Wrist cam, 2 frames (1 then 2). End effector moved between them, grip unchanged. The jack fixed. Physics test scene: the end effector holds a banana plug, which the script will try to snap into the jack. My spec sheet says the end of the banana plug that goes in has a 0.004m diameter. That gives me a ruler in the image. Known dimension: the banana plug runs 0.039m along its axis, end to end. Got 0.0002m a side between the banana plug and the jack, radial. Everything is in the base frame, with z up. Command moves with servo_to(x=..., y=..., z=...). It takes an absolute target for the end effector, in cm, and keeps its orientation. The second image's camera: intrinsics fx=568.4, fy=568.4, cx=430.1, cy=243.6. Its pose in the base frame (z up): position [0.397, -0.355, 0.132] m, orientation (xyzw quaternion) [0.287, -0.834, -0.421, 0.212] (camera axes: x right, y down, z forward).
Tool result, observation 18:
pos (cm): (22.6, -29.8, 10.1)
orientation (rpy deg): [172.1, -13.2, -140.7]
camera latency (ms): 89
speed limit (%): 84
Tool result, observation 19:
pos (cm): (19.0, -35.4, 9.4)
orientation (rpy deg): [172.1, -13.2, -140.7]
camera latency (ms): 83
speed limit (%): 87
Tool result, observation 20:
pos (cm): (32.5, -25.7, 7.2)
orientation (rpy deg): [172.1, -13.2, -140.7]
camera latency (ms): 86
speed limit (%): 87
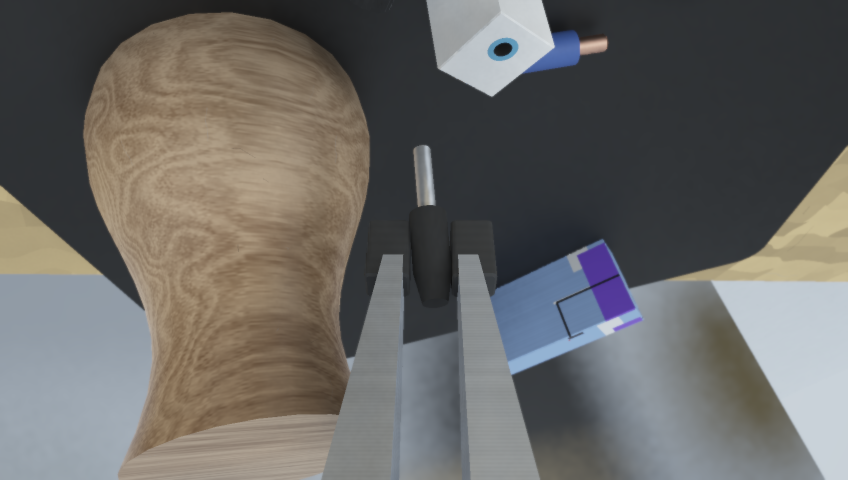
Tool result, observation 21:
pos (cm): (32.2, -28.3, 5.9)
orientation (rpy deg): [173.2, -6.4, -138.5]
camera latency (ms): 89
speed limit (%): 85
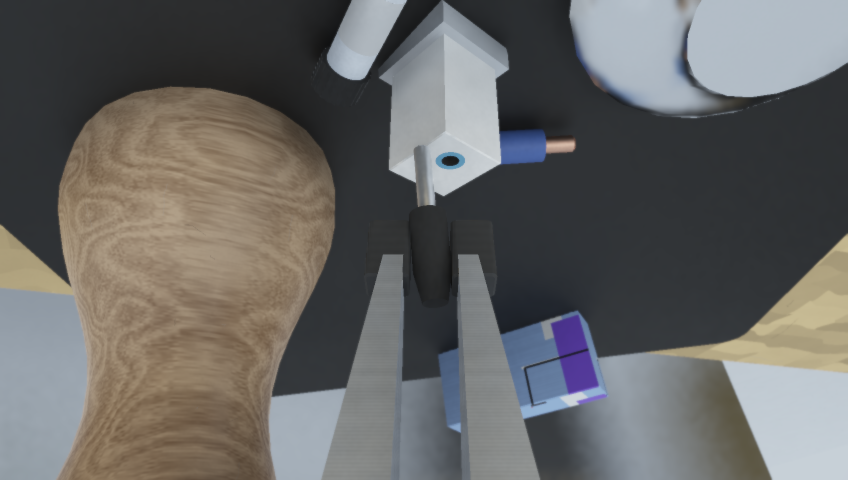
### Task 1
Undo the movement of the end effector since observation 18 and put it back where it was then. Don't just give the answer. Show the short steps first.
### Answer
Now at (32.2, -28.3, 5.9)
Move by (-9.6, -1.5, 4.2)
x: 32.2 - 9.6 = 22.6
y: -28.3 - 1.5 = -29.8
z: 5.9 + 4.2 = 10.1
Answer: servo_to(x=22.6, y=-29.8, z=10.1)

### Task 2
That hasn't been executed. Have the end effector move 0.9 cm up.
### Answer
servo_to(x=32.2, y=-28.3, z=6.8)

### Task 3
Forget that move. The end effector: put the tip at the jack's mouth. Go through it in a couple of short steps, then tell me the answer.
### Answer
Now at (32.2, -28.3, 5.9)
Move by (-1.0, 0.0, -0.2)
x: 32.2 - 1.0 = 31.2
y: -28.3 + 0.0 = -28.3
z: 5.9 - 0.2 = 5.7
Answer: servo_to(x=31.2, y=-28.3, z=5.7)

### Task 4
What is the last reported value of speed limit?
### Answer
85%
